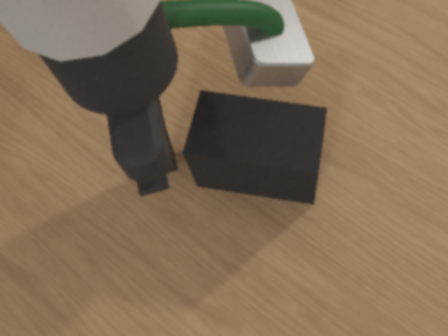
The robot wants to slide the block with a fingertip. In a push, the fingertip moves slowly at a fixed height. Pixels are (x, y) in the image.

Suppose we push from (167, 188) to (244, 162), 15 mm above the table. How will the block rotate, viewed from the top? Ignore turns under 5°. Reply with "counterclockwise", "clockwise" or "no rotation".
no rotation

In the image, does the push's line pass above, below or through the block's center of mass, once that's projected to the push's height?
Through it

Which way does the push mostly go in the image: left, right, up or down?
right
